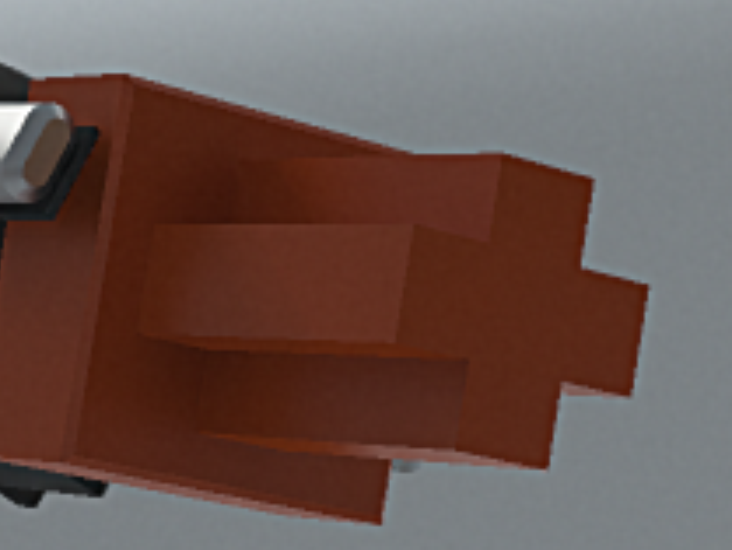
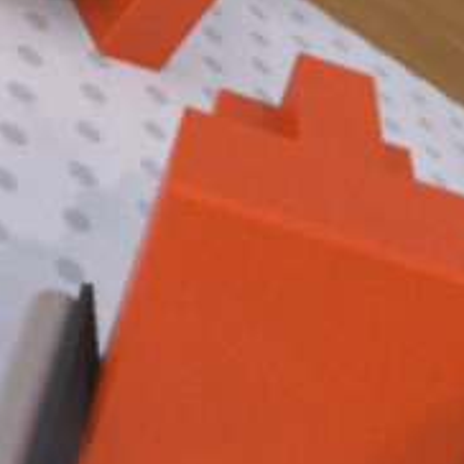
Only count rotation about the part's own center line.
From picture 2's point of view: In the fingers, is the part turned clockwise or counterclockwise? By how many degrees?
20 degrees clockwise

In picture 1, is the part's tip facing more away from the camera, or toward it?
Toward
